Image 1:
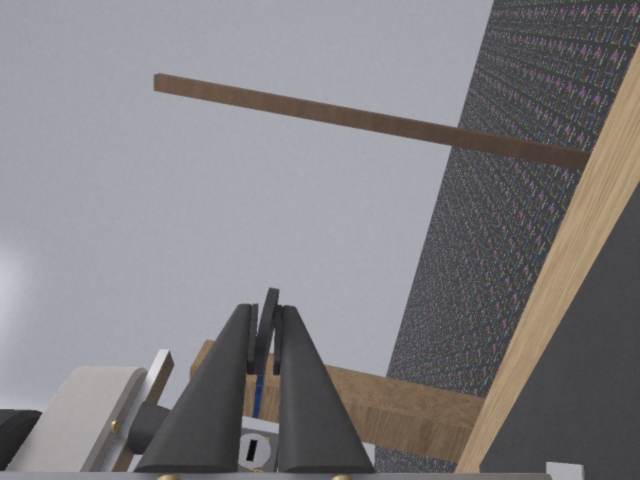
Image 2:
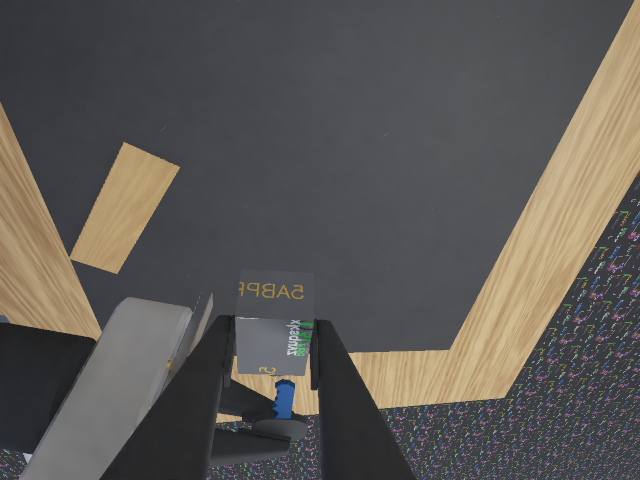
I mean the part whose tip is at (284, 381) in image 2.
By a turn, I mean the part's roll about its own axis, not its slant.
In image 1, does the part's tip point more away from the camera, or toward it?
away

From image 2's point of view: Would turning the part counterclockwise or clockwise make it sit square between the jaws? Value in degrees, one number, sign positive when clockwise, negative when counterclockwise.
8

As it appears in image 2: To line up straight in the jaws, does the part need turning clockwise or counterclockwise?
clockwise

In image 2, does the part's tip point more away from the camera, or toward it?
toward
